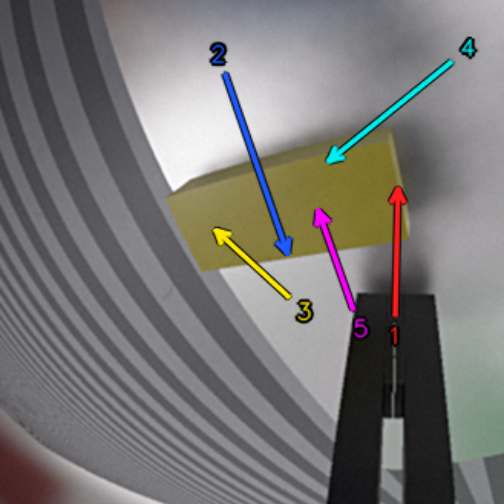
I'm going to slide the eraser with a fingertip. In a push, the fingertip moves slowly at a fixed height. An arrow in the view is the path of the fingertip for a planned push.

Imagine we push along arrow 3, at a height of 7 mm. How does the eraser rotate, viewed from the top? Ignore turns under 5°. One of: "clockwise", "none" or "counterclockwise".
clockwise
